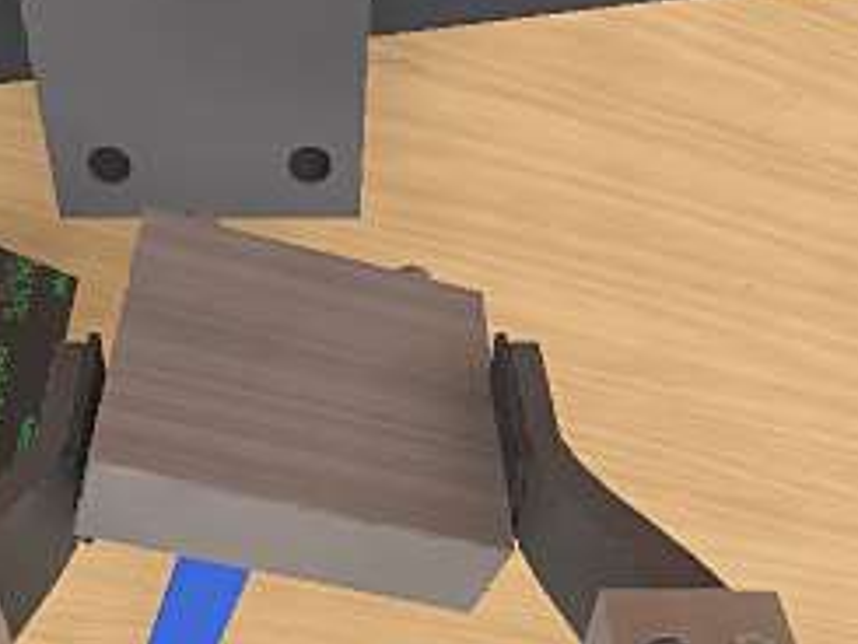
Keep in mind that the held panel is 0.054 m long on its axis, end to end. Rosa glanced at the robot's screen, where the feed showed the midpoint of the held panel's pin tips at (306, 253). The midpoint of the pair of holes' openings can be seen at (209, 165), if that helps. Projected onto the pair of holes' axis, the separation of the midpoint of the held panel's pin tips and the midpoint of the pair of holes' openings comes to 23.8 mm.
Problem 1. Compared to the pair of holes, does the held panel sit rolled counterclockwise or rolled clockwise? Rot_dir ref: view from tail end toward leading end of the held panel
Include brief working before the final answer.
Across its leading end, its midline runs from (177, 220) to (430, 285)
Matched to the pair of holes, that would run from (175, 250) to (438, 256)
So it's rolled about 16° clockwise
Answer: Clockwise
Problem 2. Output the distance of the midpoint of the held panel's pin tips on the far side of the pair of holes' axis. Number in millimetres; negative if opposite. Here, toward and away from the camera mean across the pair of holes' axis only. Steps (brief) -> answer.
Leading end at (306, 253), pair of holes at (209, 165)
Gap along the axis ≈ 23.8 mm
Pushed straight in, it lands at (305, 163)
Its miss has a component of 7.2 px towards the camera
Scale that way ≈ 5.29 px/mm
Offset = 7.2 / 5.29 = 1.4 mm
Answer: -1.4
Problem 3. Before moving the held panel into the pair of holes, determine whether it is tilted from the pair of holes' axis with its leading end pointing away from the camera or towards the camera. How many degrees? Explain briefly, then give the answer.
If it were straight, the held panel would be seen about 37° from end-on
It's seen about 38° from end-on
Its tail end leans 38 - 37 = 1° away from the camera, so its leading end points towards the camera
Answer: 1° towards
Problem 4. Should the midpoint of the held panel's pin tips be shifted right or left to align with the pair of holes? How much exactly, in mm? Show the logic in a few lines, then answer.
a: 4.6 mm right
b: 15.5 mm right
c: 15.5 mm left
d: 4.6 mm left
Leading end at (306, 253), pair of holes at (209, 165)
Gap along the axis ≈ 23.8 mm
Pushed straight in, it lands at (305, 163)
Its miss has a component of 95.8 px right
Scale that way ≈ 6.17 px/mm
Offset = 95.8 / 6.17 = 15.5 mm
Answer: c
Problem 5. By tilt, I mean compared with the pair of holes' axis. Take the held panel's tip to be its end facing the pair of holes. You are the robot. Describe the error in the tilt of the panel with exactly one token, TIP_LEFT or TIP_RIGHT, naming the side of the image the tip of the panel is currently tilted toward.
TIP_RIGHT
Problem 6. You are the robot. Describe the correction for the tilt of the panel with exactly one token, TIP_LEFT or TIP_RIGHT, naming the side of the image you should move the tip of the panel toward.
TIP_LEFT
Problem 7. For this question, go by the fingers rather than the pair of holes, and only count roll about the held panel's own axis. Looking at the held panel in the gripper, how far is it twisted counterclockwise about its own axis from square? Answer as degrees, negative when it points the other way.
-16
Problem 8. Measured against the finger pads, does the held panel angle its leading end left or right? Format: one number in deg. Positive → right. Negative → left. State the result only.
+2
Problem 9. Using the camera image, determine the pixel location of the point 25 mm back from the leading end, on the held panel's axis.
(300, 370)
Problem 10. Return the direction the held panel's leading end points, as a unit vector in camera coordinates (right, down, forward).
[0.04, -0.72, 0.69]
